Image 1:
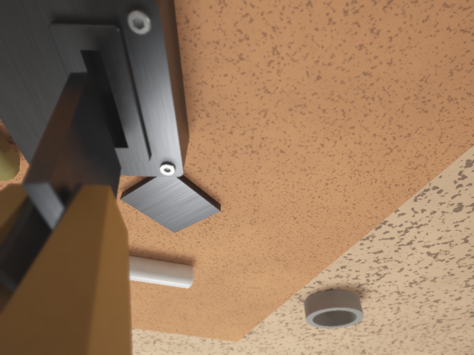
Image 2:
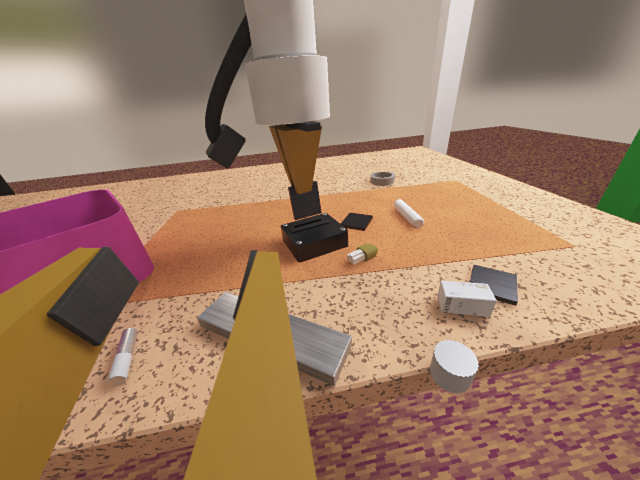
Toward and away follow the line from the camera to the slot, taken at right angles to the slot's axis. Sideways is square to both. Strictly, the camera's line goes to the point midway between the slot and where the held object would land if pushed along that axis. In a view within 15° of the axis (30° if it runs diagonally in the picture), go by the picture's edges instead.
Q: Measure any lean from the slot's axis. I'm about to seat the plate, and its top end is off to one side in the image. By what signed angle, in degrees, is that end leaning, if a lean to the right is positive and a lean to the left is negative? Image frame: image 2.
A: -3.1°
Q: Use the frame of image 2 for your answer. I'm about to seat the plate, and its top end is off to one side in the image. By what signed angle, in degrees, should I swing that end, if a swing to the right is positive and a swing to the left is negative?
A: 3.1°
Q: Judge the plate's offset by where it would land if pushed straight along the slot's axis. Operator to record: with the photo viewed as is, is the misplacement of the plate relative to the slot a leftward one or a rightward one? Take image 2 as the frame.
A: Rightward
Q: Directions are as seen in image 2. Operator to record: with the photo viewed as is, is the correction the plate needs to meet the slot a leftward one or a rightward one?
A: Leftward
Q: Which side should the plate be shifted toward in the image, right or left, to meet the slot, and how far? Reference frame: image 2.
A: Left, 1.0 mm
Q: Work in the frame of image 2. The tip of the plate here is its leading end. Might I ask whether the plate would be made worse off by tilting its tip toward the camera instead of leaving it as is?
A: Yes
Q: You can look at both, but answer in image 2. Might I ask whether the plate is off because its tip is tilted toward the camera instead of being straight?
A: Yes
